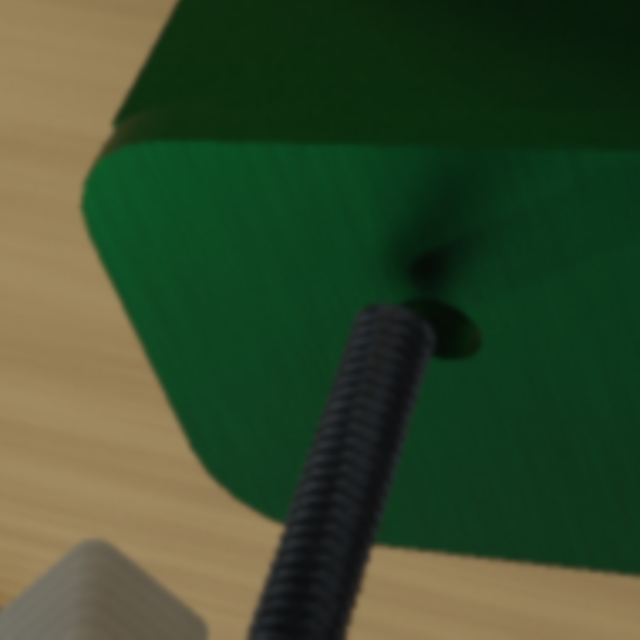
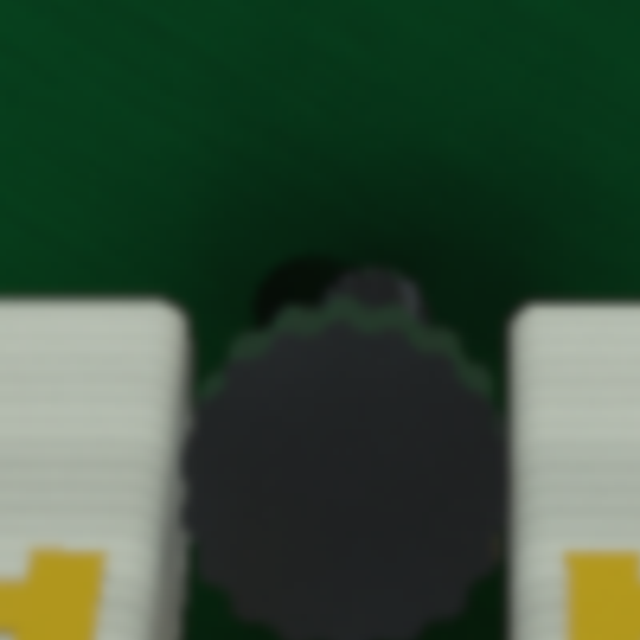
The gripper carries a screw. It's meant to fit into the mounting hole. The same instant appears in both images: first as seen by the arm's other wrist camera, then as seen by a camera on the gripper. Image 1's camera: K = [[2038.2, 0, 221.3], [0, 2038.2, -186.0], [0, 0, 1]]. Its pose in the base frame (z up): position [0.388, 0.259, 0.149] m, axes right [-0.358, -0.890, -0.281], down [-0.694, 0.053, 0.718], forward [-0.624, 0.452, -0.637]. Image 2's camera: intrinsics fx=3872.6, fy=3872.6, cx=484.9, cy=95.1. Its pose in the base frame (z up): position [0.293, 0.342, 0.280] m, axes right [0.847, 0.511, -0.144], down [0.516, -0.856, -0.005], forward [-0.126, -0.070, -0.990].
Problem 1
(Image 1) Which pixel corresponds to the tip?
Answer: (395, 329)
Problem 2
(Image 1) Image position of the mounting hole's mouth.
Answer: (436, 329)
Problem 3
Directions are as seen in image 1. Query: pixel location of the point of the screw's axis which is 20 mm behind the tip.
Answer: (316, 573)
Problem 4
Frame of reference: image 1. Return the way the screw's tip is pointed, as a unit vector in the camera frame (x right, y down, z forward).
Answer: [0.31, -0.57, 0.76]
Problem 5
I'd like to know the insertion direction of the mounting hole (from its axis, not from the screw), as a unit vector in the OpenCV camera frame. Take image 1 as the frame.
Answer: [0.34, -0.59, 0.73]
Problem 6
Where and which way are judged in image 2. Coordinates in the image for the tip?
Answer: (372, 323)
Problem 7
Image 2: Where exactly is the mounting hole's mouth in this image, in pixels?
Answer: (312, 316)
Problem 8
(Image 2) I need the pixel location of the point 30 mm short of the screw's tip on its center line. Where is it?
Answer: (352, 444)
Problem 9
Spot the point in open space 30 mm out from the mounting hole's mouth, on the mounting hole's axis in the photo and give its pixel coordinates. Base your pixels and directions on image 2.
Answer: (284, 408)
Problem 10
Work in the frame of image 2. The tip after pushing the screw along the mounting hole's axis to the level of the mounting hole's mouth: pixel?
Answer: (374, 316)
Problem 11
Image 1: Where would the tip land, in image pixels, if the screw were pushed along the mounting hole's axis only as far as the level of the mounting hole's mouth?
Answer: (405, 301)
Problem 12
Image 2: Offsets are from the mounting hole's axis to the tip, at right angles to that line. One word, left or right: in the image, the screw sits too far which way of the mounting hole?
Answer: right
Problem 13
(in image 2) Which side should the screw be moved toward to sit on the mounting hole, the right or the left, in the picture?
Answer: left
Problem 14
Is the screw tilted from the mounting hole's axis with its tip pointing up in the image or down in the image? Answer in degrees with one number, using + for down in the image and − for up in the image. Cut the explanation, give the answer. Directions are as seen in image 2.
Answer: -2
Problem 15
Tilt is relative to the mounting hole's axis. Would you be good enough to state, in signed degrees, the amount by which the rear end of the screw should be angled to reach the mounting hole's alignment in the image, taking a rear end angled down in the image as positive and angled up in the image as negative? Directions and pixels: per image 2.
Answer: -2°
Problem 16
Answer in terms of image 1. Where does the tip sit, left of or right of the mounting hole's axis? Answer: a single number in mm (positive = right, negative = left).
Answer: -2.8
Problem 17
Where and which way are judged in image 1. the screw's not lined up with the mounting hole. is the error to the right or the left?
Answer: to the left
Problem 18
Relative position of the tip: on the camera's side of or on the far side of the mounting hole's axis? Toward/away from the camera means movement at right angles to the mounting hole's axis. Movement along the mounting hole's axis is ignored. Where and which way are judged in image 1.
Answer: Camera's side
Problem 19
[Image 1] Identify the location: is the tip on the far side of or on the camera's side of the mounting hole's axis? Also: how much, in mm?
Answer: Camera's side, 1.7 mm
